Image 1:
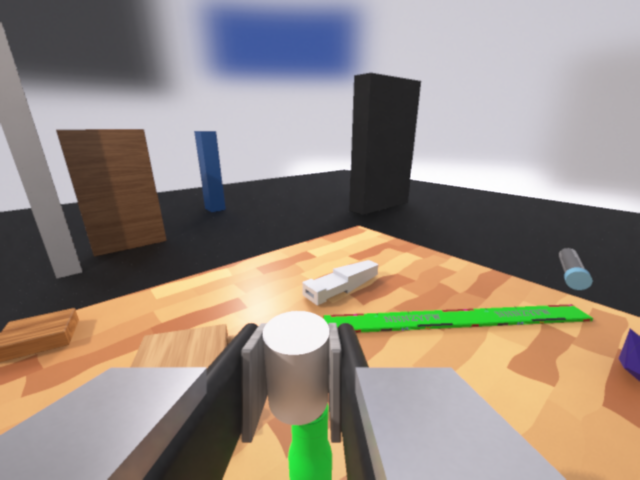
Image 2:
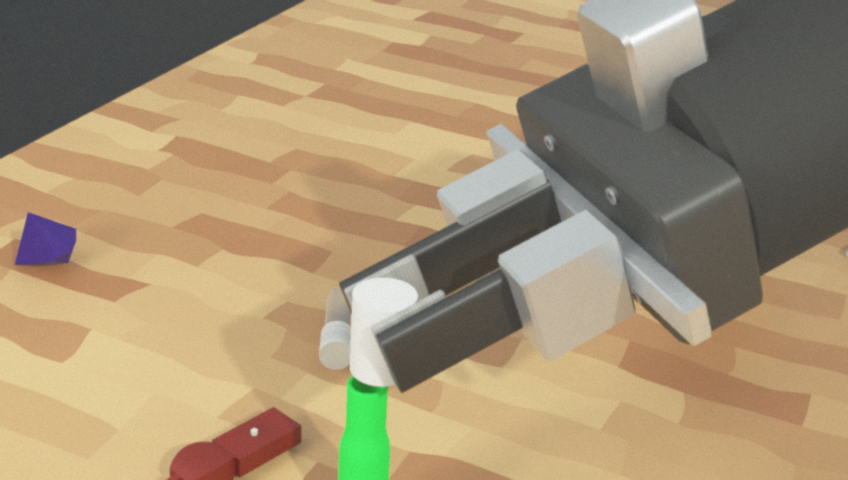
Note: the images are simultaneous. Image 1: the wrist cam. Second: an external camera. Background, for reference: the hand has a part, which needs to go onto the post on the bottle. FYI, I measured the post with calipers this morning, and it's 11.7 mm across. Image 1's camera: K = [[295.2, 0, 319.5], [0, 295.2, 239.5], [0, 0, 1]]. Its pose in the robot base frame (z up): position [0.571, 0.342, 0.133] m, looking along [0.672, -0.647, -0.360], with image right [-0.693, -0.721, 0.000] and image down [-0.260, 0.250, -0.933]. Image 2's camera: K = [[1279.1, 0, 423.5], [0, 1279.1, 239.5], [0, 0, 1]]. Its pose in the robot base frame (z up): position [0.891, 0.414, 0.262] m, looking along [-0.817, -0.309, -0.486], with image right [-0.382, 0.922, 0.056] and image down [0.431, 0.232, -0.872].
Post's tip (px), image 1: [309, 406]
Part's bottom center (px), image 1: [298, 397]
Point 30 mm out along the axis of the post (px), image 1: [308, 325]
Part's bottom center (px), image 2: [381, 368]
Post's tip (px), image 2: [367, 383]
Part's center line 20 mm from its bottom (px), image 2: [384, 307]
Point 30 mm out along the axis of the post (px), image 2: [371, 292]
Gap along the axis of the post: 6.5 mm
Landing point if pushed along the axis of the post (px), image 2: [380, 387]
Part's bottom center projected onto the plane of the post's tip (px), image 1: [299, 413]
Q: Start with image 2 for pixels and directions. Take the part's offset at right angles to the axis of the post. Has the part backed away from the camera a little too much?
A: No
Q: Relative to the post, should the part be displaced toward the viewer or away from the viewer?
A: Away from the viewer
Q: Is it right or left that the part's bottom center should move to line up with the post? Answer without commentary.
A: Left
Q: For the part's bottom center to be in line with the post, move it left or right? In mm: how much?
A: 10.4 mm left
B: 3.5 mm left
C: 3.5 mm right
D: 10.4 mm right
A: B
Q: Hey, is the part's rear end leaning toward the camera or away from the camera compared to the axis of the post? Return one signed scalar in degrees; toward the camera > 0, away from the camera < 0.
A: 0
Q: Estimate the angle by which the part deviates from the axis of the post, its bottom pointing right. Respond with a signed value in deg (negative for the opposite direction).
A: 0
